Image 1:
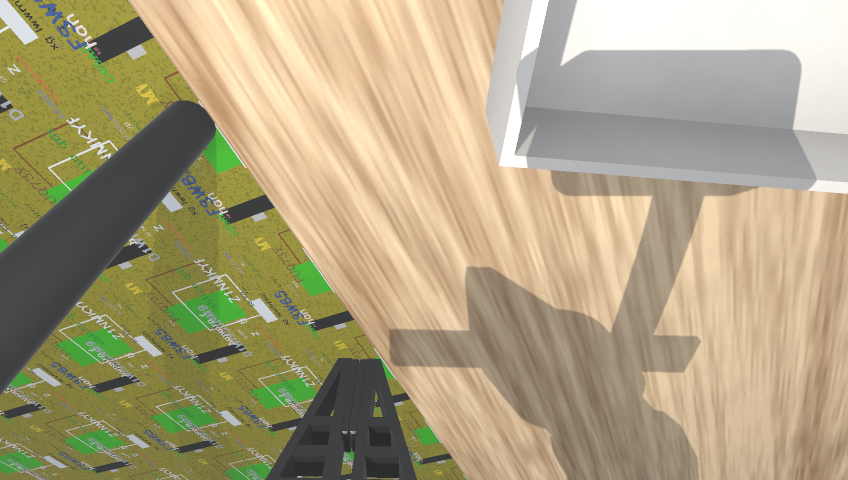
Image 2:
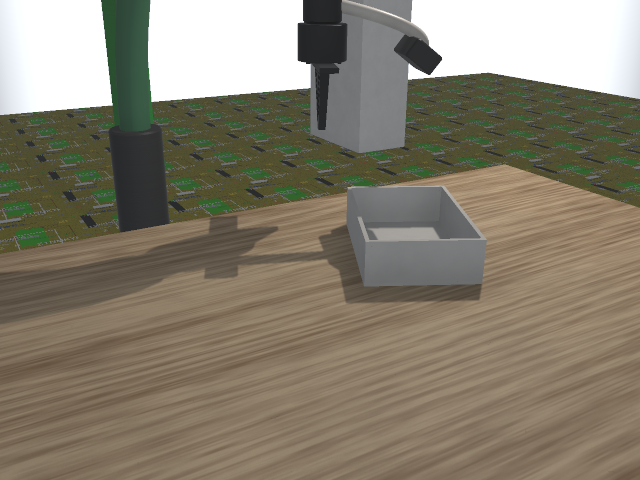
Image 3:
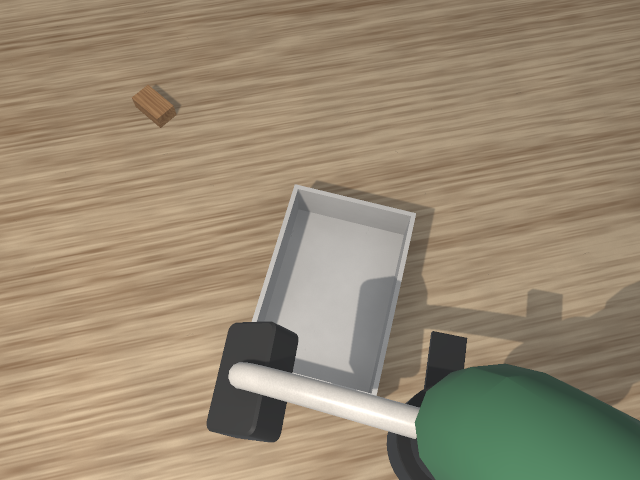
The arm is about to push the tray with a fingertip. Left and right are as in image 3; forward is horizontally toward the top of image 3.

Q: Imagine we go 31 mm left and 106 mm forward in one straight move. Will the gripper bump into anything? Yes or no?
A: No
